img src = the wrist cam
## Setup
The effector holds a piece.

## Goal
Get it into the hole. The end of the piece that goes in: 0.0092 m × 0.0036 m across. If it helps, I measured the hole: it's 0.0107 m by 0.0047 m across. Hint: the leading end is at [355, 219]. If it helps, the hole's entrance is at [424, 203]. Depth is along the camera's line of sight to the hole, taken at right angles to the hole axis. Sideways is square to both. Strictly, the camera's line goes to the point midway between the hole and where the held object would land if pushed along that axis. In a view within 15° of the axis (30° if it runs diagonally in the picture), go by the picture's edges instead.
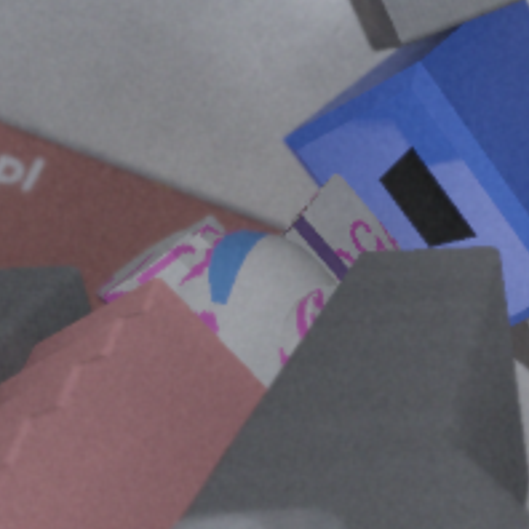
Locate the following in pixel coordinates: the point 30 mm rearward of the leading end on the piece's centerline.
[192, 461]
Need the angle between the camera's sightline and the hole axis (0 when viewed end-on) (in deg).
31°
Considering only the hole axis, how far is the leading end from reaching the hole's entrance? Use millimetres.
9.4 mm
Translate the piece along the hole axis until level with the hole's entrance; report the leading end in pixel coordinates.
[396, 175]
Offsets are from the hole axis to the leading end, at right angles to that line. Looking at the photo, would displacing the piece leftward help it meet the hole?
No
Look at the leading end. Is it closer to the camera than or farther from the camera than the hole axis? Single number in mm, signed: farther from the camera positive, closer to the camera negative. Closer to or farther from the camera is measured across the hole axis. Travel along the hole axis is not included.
-0.5
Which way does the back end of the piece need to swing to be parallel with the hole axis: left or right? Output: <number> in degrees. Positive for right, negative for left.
-5
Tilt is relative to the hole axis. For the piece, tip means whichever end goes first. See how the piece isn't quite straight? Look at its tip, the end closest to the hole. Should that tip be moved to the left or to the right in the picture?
Right
